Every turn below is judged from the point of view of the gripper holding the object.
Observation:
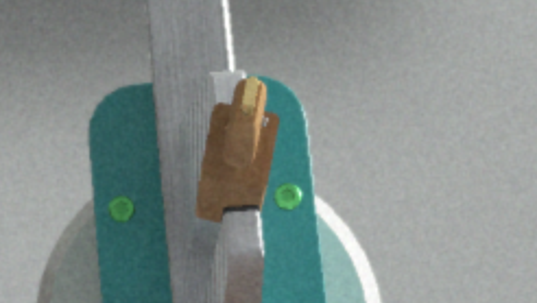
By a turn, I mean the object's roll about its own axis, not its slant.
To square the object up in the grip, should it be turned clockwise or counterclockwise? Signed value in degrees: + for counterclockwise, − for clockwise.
-16
